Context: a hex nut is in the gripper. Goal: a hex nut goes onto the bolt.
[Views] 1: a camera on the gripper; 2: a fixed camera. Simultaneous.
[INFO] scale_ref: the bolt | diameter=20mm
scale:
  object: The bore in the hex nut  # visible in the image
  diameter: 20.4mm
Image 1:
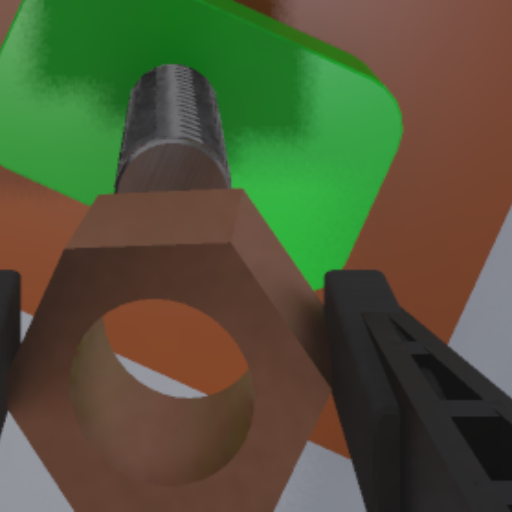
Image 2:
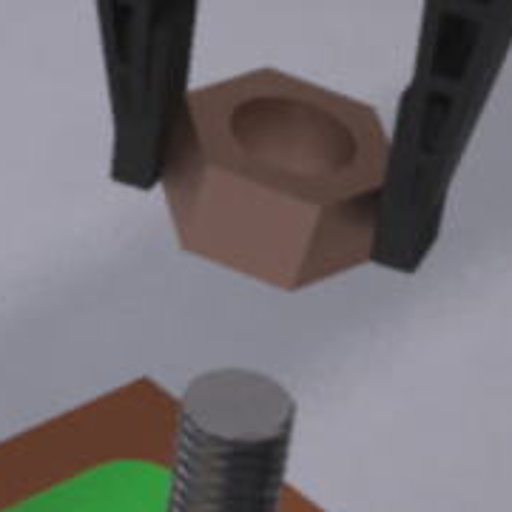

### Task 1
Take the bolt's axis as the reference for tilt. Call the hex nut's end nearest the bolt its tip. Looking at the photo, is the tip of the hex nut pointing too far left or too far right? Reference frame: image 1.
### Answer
It's pointing too far right.
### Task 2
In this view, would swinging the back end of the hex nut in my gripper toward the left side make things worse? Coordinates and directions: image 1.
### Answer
Yes
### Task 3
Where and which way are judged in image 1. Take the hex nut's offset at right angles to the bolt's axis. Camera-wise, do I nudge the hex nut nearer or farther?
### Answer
nearer
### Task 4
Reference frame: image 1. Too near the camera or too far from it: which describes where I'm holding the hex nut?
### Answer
Too far from it.
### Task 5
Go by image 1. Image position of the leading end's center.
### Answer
[182, 317]
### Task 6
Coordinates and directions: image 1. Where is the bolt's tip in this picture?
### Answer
[172, 198]
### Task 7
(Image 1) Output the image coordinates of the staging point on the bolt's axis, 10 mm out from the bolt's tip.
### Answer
[172, 222]
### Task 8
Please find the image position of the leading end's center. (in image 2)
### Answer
[264, 219]
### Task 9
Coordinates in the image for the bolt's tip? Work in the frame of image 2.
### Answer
[239, 400]
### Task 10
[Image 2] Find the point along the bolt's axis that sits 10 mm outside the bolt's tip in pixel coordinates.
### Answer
[246, 353]
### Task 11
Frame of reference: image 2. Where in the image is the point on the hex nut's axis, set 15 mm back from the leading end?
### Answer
[289, 144]
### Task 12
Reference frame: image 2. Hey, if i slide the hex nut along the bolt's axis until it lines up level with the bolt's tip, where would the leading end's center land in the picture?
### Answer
[237, 391]
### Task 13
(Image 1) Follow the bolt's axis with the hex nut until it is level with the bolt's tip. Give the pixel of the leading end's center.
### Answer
[180, 211]
